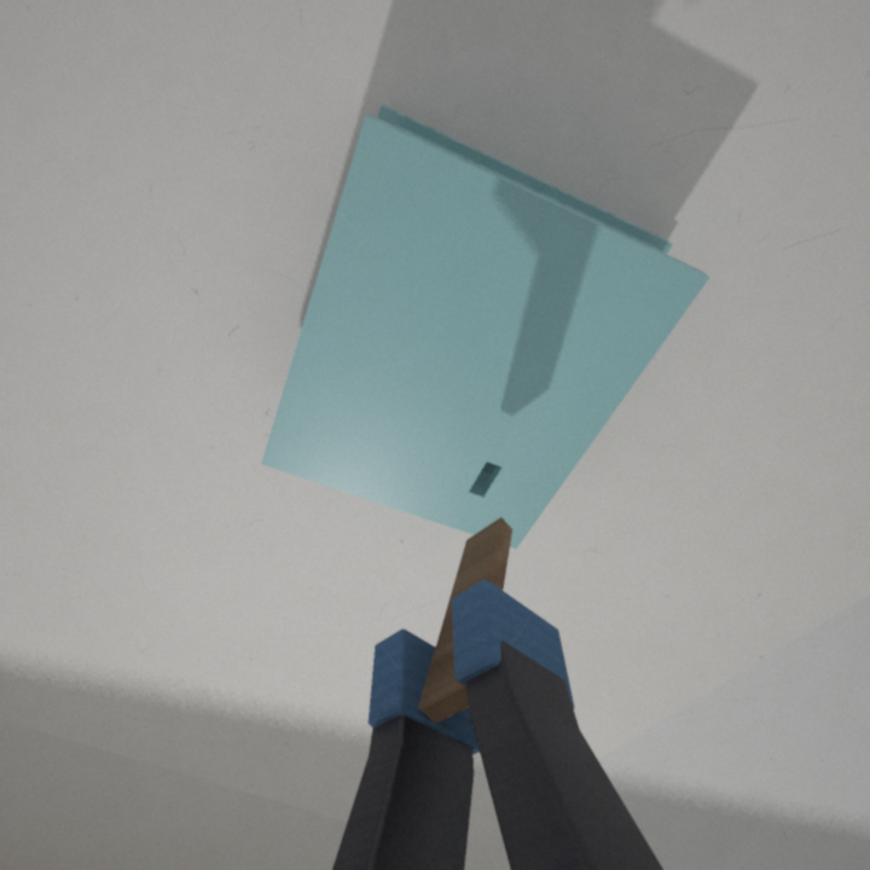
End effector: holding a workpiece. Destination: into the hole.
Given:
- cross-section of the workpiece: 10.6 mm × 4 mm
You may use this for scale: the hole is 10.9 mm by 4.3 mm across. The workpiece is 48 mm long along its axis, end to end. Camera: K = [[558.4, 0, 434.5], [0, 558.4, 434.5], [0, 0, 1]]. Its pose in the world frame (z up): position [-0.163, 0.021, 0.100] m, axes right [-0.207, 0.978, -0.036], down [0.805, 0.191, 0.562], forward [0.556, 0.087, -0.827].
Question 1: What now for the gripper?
Tilt the workpiece's back end 9° right and 12° away from the camera, pivoting on its tip. Twist it 23° counterclockwise, as seen from its back end. Shift the workpiece 0.7 mm away from the camera. Then guide it straight in.

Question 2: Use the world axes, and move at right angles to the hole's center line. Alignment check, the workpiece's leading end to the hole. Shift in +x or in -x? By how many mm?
0.7 mm +x

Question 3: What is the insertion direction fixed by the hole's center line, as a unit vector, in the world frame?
[0.00, 0.00, -1.00]

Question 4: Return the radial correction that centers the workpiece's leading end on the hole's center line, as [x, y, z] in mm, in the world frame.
[0.7, 0.0, 0.0]

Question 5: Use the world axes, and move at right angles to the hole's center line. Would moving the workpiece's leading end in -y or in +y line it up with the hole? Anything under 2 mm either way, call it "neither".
neither

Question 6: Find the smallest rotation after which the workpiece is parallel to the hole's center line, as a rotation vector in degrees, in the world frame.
[-12, 9, 0]

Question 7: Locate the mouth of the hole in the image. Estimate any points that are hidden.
[485, 480]

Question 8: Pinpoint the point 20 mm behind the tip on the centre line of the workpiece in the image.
[477, 587]

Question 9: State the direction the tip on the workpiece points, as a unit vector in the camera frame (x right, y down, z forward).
[0.21, -0.38, 0.90]

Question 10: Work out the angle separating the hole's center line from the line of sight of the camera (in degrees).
39

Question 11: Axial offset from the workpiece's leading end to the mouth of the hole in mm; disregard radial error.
20.5 mm

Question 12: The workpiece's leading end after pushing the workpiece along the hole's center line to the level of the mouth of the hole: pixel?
[486, 478]

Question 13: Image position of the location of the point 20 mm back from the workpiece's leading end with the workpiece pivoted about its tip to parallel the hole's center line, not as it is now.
[493, 604]
